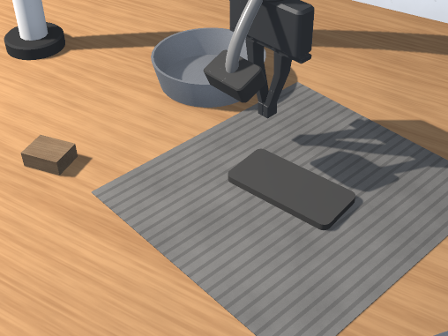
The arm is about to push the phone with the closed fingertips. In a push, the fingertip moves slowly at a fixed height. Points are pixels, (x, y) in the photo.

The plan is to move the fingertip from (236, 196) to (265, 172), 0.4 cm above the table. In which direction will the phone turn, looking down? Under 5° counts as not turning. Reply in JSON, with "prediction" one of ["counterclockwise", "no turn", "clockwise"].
{"prediction": "clockwise"}
